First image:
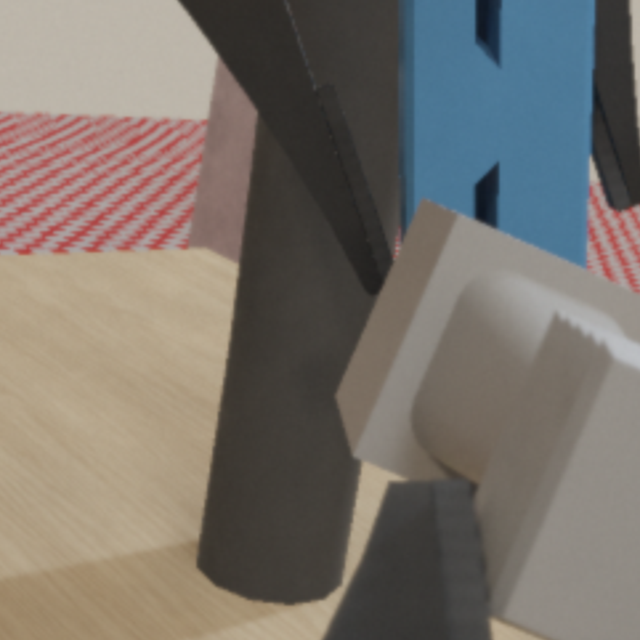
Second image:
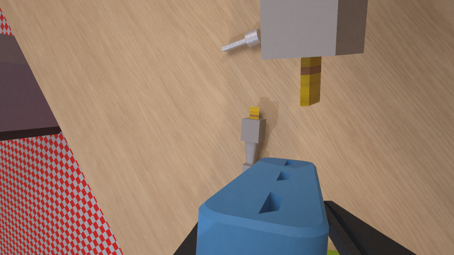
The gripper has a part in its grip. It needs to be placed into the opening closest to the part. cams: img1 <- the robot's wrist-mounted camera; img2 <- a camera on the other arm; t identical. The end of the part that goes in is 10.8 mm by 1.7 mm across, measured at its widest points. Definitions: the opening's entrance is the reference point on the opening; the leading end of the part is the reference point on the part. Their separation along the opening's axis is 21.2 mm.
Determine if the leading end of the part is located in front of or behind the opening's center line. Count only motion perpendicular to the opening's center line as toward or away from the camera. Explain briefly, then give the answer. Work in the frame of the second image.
The second image: leading end at (311, 103), opening at (284, 176)
The first image: leading end at (452, 317), opening at (486, 216)
Let g be the gap along the axis, d the offset away from the second image's camera, and s the offset to the right in the second image
s ≈ 6.0 mm
In the second image it looks 21.5 mm out along the axis: 0.98 g + 0.2 d - 0.01 s = 21.5
In the first image it looks 9.0 mm out along the axis: 0.34 g + 0.9 d - 0.28 s = 9.0
Solving: g = 21.2 mm, d = 3.9 mm
=> Behind

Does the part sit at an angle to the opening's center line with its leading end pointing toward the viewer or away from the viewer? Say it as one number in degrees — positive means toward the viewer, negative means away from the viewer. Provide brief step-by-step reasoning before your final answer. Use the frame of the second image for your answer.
If it were straight, the part would be seen about 95° from end-on
It's seen about 80° from end-on
Its tail end leans 95 - 80 = 15° toward the viewer, so its leading end points away from the viewer
=> -15

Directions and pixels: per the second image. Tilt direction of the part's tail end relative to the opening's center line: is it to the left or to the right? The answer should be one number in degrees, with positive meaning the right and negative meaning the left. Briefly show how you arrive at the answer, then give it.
Leading end at (311, 103)
20 mm back along its center line: (313, 29)
If it were straight, that would be at (317, 33)
The difference has a component of 4.4 px to the left
At about 3.82 px/mm, that's 4.4 / 3.82 = 1.2 mm
Its tail end leans asin(1.2 / 20) = 3° that way, so its leading end points to the right
=> -3

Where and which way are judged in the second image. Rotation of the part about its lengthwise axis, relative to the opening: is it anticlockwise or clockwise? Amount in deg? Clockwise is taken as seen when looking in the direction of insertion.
25° clockwise

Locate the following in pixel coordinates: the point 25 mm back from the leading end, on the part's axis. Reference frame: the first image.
(492, 357)

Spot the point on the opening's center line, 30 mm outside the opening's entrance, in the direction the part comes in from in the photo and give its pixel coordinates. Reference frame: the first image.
(520, 313)

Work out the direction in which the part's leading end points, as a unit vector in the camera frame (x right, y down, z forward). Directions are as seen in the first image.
[-0.07, 0.02, 1.00]

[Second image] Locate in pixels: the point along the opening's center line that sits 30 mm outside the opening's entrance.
(292, 69)

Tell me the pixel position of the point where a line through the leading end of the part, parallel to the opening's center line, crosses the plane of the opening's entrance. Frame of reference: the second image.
(305, 175)

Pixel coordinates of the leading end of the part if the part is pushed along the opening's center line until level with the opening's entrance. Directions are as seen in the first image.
(436, 248)

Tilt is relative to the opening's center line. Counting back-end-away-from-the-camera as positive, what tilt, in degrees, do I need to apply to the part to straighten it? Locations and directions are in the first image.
14 degrees

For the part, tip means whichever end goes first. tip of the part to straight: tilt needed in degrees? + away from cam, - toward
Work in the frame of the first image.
-14°
